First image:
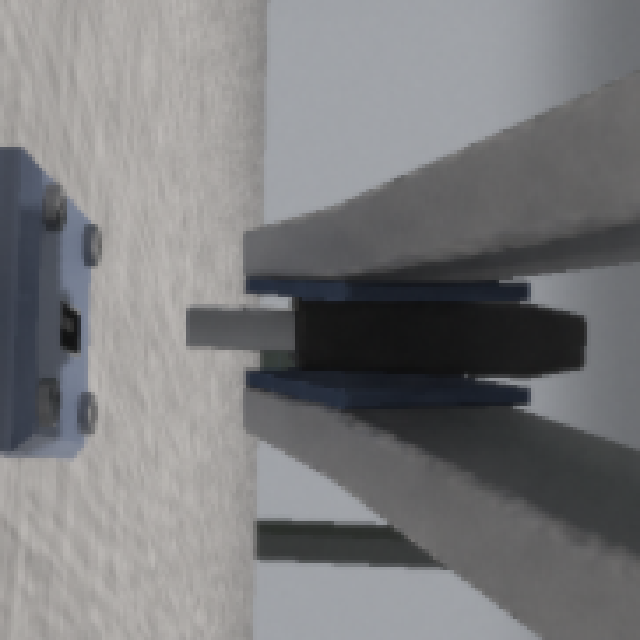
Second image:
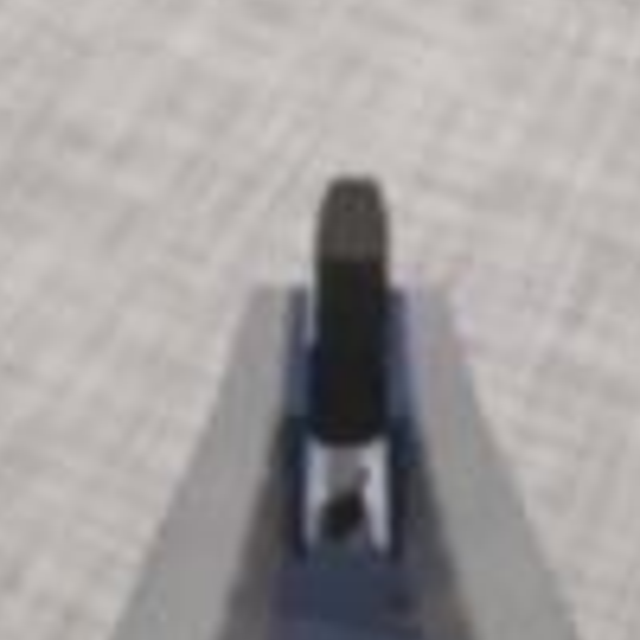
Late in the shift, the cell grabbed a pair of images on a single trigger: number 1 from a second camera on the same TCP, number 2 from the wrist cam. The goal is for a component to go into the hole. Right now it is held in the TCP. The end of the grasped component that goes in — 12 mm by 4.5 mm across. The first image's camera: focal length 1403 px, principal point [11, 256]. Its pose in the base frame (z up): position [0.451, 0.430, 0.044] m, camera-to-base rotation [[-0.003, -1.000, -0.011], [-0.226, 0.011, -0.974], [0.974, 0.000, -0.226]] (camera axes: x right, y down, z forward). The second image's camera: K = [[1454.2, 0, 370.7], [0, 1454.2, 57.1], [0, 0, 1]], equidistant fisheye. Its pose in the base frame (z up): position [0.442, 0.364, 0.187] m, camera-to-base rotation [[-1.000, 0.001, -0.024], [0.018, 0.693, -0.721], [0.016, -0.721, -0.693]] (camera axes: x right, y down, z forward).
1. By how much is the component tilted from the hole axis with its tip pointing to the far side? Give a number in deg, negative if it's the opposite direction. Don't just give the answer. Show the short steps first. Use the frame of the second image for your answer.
Tip at [341, 451]
30 mm back along its center line: [350, 293]
If it were straight, that would be at [341, 312]
The difference has a component of 20.2 px to the far side
At about 7.29 px/mm, that's 20.2 / 7.29 = 2.8 mm
Its back end leans asin(2.8 / 30) = 5° that way, so its tip points to the near side
Final answer: -5
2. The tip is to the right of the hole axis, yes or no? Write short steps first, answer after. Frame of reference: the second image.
Tip at [341, 451], hole at [346, 501]
Gap along the axis ≈ 13.6 mm
Pushed straight in, it lands at [341, 502]
Its miss has a component of 5.3 px left
Scale that way ≈ 7.51 px/mm
Offset = 5.3 / 7.51 = 0.7 mm
Final answer: No
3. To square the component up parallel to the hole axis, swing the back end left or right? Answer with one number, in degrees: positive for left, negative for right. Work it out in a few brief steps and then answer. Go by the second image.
Tip at [341, 451]
30 mm back along its center line: [350, 293]
If it were straight, that would be at [341, 312]
The difference has a component of 8.9 px right
At about 9.1 px/mm, that's 8.9 / 9.1 = 1.0 mm
Its back end leans asin(1.0 / 30) = 2° that way, so its tip points left
Final answer: 2
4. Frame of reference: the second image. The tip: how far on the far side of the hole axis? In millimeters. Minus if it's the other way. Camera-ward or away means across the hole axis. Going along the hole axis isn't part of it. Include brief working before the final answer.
The second image: tip at [341, 451], hole at [346, 501]
The first image: tip at [187, 325], hole at [70, 329]
Let g be the gap along the axis, d the offset away from the second image's camera, and s the offset to the right in the second image
s ≈ -0.7 mm
In the second image it looks 6.4 mm out along the axis: 0.48 g + 0.88 d = 6.4
In the first image it looks 13.3 mm out along the axis: 0.98 g + 0.18 d + 0.01 s = 13.3
Solving: g = 13.6 mm, d = -0.1 mm
Final answer: -0.1
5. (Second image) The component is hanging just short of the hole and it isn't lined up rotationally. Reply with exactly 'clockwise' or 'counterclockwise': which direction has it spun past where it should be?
counterclockwise
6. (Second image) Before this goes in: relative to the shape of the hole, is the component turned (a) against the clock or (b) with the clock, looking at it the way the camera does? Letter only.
a
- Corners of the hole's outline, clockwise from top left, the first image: [61, 301], [80, 314], [79, 356], [59, 346]
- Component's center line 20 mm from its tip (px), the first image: [366, 331]
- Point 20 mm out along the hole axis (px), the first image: [244, 331]
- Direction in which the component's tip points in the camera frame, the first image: [-0.99, -0.03, 0.13]
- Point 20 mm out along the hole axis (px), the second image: [347, 424]
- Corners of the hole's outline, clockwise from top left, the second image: [336, 459], [373, 464], [358, 545], [319, 539]
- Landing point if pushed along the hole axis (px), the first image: [70, 323]
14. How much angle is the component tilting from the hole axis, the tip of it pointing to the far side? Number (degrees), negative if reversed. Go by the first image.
-5
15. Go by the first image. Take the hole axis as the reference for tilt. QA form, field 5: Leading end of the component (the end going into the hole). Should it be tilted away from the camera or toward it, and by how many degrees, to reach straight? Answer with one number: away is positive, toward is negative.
5°
